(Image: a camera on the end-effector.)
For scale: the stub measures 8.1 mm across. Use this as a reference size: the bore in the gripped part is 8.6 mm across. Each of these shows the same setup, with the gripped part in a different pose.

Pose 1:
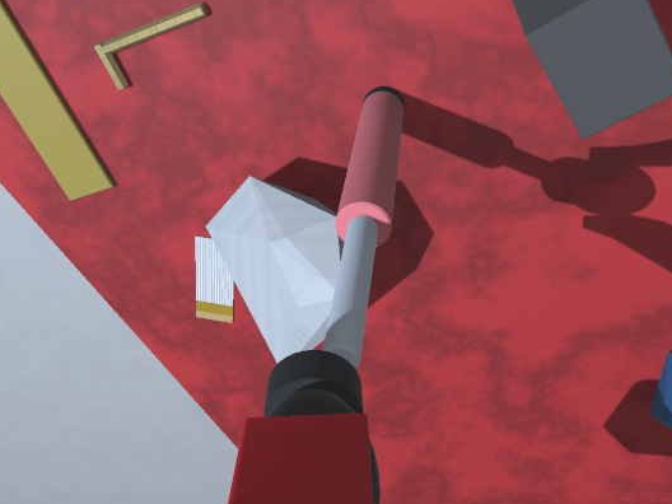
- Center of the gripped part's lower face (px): (314, 387)
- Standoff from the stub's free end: 9.1 mm

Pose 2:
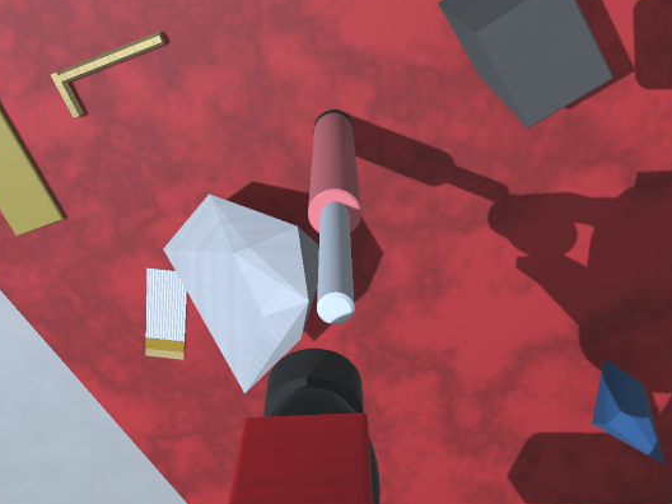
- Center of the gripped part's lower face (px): (314, 384)
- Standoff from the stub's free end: 18.5 mm

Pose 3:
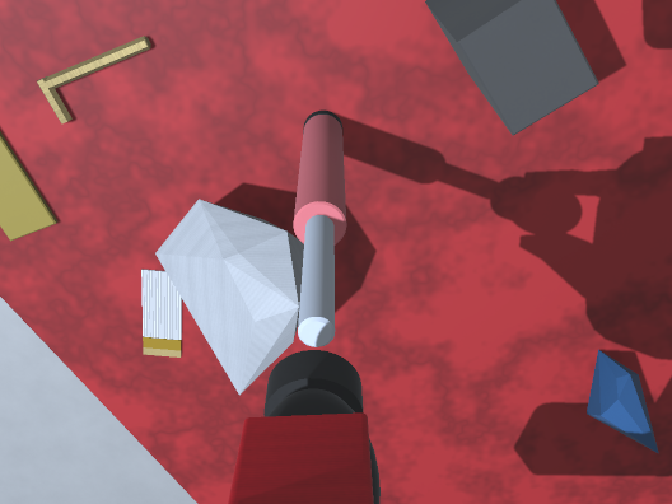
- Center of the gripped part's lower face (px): (314, 387)
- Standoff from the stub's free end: 17.3 mm

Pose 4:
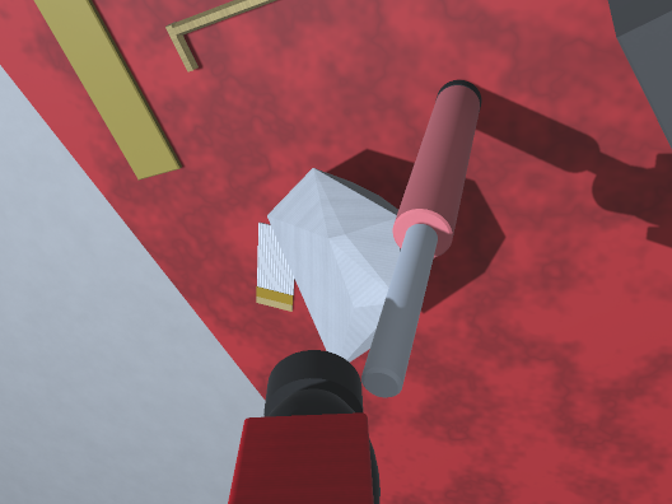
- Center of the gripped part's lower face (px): (314, 387)
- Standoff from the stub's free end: 2.7 mm

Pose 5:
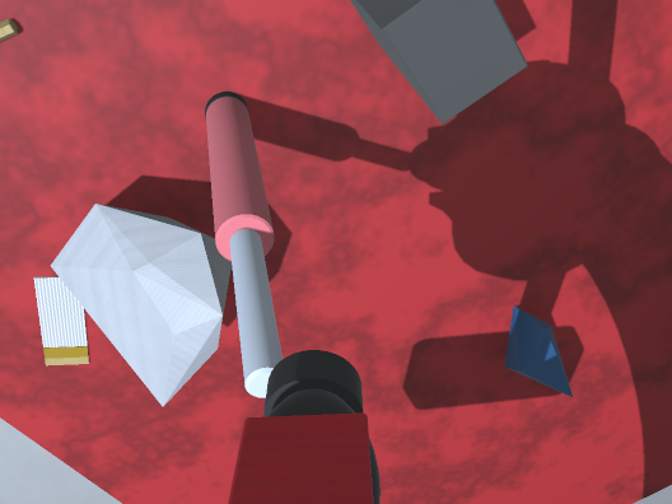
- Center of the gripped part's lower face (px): (314, 387)
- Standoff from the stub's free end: 2.0 mm

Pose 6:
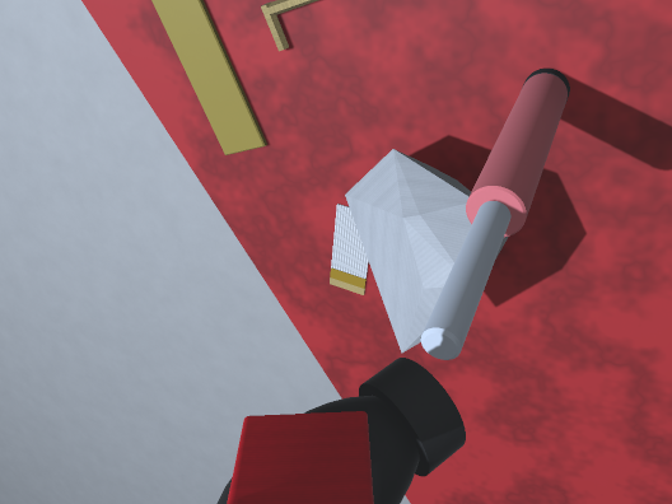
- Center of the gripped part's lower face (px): (429, 401)
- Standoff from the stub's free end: 15.6 mm

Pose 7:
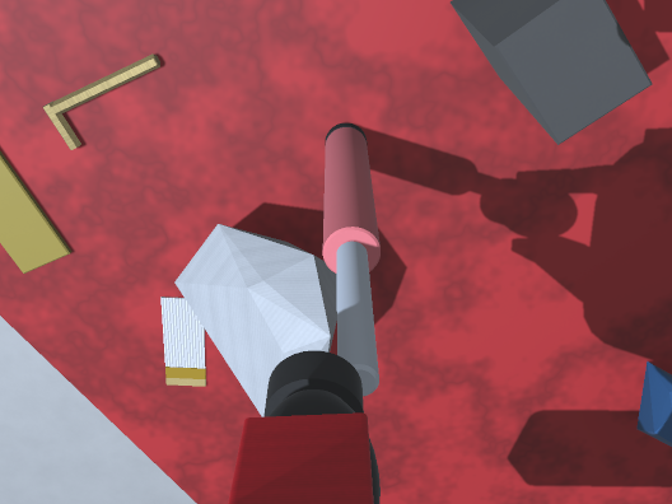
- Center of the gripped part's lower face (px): (315, 387)
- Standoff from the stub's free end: 0.2 mm

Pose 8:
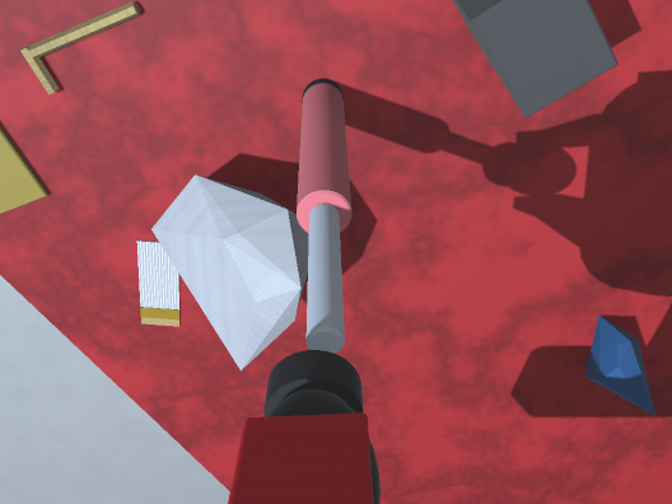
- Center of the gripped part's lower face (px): (314, 387)
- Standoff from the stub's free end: 12.3 mm
